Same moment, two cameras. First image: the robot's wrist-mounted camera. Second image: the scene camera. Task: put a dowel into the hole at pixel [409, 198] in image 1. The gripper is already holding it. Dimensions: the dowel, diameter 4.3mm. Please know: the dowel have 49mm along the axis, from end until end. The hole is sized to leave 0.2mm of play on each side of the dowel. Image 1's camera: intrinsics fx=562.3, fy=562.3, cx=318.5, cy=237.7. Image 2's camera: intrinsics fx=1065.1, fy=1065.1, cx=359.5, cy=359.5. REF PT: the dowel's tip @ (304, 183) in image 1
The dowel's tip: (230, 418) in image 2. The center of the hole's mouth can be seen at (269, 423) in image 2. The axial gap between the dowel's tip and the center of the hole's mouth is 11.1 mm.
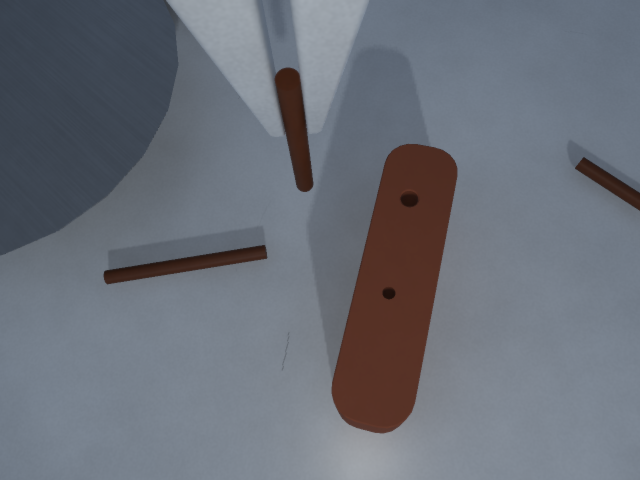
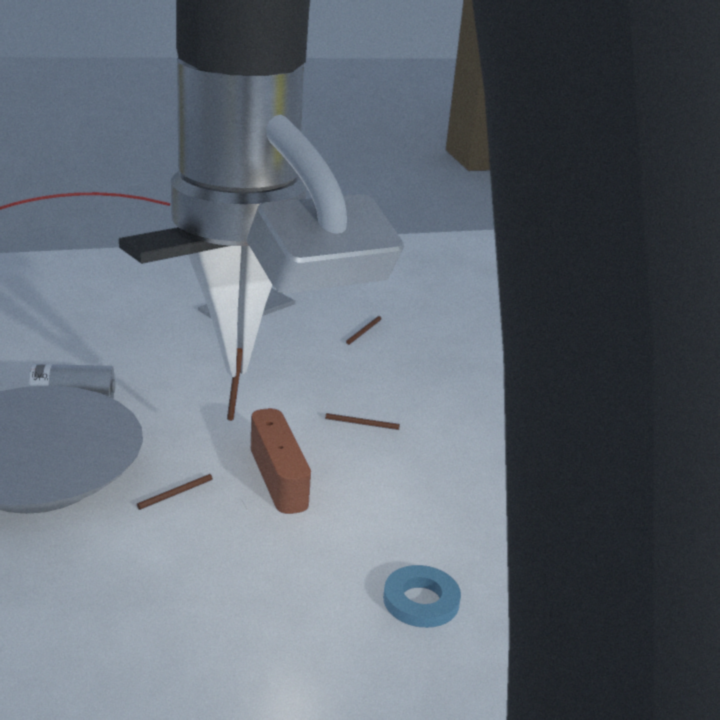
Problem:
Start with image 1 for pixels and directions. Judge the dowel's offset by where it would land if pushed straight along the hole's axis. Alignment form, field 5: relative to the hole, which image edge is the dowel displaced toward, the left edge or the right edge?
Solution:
Left edge
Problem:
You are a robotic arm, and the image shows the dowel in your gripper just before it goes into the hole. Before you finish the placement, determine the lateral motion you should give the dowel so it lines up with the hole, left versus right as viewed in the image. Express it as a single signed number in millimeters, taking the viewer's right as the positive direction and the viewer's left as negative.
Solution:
+26.5 mm
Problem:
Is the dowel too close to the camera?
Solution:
Yes.
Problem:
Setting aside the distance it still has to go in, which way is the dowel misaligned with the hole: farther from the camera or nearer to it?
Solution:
Nearer
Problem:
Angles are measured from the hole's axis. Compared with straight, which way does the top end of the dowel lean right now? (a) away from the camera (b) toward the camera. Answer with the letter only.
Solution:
b
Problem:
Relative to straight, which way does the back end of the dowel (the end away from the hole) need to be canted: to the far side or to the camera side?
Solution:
Far side
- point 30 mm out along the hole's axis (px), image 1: (420, 136)
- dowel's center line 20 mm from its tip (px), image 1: (299, 150)
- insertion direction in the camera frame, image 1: [0.07, 0.37, 0.93]
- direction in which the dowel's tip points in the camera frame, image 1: [0.03, 0.26, 0.97]
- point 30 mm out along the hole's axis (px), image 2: (270, 380)
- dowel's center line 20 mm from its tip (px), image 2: (234, 391)
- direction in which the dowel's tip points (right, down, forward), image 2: [-0.17, 0.82, 0.55]
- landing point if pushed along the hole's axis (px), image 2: (230, 434)
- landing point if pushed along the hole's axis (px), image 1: (308, 203)
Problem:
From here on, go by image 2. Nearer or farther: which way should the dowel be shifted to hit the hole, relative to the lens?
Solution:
Farther
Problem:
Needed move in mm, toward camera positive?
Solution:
-13.4 mm
